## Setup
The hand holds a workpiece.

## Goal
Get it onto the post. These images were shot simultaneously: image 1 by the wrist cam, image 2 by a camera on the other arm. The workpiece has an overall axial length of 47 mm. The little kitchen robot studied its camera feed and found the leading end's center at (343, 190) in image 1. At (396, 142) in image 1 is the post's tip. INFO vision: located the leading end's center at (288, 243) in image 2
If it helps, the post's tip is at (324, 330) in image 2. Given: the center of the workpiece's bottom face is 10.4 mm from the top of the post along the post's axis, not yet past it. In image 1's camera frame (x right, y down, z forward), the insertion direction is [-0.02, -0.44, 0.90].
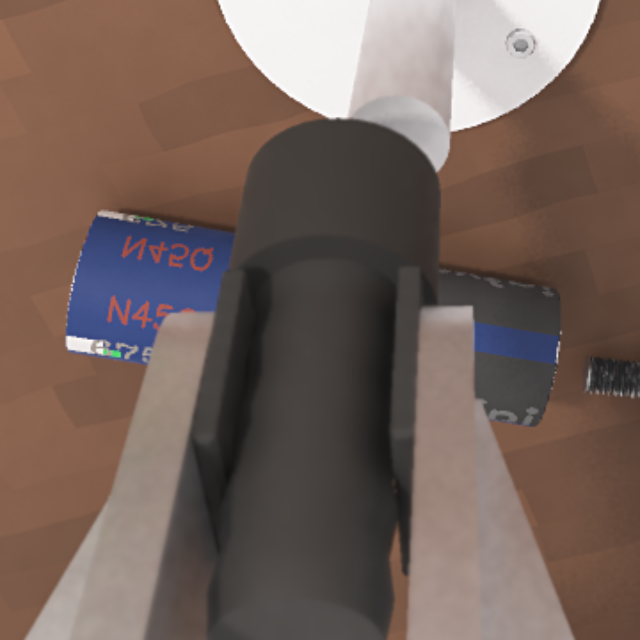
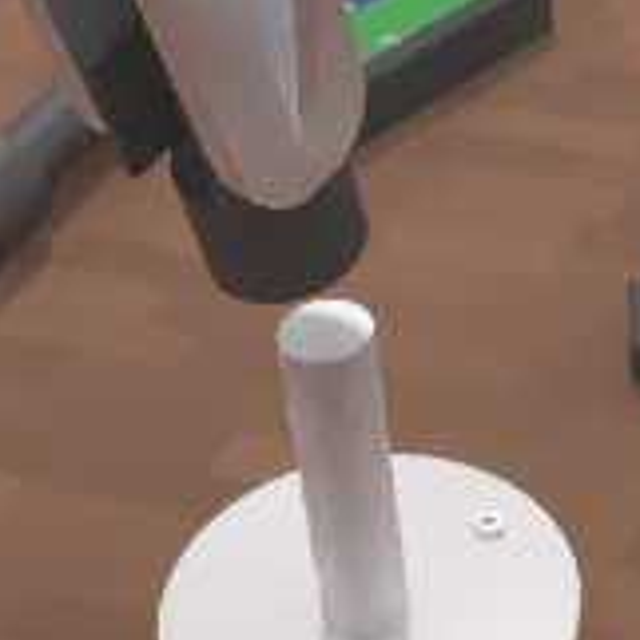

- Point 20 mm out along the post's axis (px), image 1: (384, 250)
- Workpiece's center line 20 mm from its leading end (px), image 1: (327, 347)
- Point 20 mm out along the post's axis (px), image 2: (304, 192)
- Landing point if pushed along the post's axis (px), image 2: (299, 314)
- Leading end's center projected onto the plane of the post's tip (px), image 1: (352, 137)
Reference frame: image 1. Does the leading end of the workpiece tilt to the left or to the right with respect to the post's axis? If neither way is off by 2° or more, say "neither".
Left
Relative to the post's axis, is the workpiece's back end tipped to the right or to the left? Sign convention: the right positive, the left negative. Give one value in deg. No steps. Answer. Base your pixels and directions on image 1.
3
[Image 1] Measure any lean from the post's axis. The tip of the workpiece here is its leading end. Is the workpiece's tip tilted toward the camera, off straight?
Yes.
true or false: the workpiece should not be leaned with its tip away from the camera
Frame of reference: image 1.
false
